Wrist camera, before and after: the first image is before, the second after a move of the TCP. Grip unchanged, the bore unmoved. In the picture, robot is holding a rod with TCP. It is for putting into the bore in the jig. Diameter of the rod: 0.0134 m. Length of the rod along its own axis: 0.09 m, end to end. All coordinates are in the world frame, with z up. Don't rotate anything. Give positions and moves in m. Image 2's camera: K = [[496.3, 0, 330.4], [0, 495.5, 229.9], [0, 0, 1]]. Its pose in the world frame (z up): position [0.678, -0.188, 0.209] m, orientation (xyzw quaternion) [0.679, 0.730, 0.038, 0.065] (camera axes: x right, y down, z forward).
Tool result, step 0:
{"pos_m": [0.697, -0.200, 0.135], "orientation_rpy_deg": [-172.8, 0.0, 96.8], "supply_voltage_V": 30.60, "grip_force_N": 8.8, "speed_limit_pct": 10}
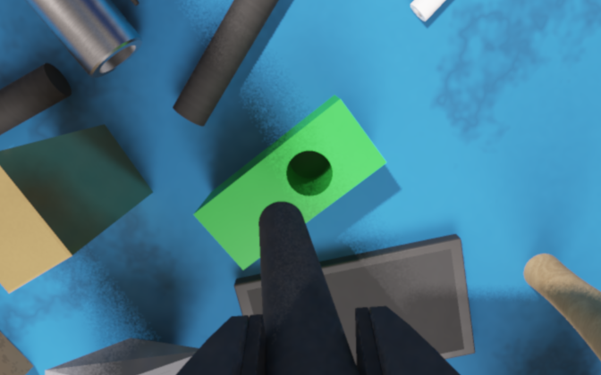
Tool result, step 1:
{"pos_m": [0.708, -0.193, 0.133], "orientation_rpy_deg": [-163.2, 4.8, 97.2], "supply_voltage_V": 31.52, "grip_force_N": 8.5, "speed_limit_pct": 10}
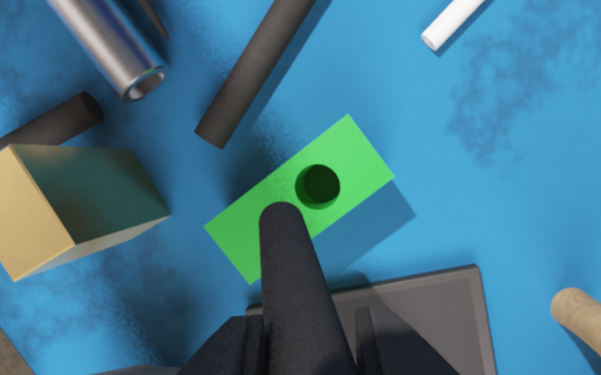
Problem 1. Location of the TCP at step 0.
[0.697, -0.200, 0.135]
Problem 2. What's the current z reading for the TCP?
0.133
